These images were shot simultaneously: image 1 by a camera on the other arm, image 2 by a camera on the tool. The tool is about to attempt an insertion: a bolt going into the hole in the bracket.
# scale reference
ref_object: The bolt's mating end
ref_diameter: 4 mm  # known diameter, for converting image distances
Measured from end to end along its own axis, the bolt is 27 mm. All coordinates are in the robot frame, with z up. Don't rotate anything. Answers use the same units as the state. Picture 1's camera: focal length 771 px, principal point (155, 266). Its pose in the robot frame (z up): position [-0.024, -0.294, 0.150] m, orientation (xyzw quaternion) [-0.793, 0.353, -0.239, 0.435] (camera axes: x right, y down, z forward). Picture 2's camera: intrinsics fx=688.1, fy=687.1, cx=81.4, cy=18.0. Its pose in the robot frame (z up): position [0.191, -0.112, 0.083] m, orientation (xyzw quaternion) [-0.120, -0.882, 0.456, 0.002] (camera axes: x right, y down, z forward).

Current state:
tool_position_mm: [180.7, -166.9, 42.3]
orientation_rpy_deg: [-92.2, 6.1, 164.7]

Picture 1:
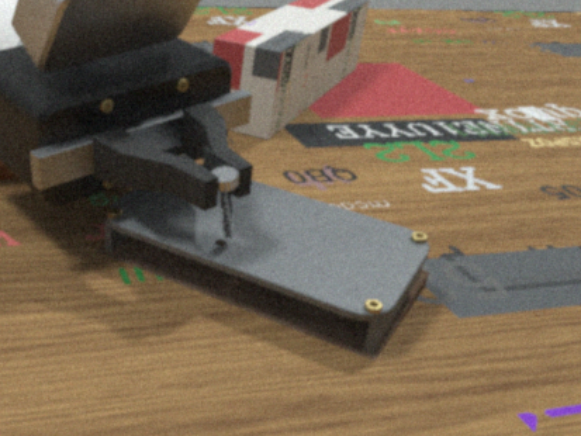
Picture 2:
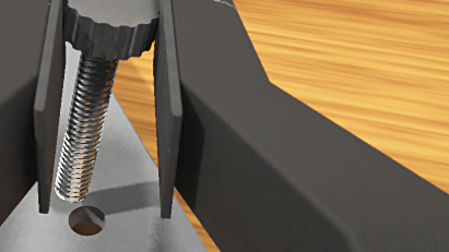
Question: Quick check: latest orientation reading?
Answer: [-92.2, 6.1, 164.7]
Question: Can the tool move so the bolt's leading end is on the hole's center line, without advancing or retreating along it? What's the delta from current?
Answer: [-1.4, 2.0, -0.1]
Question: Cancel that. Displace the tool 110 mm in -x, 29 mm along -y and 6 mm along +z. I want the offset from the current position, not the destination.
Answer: [-110.0, -29.0, 6.0]
